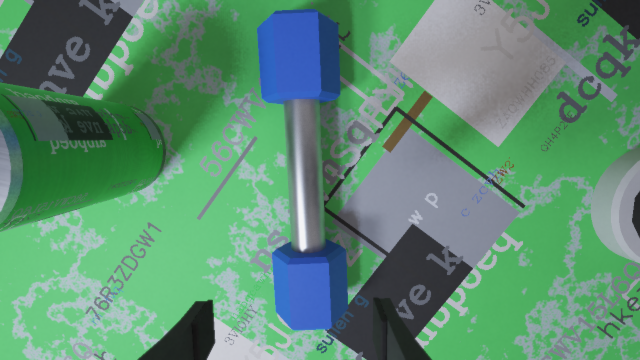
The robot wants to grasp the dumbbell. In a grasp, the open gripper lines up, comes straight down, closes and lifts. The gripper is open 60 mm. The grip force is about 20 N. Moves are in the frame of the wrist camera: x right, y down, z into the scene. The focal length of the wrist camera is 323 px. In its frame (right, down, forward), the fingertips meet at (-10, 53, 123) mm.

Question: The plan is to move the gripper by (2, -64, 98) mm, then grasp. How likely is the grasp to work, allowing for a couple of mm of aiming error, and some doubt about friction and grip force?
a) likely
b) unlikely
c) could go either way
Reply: c
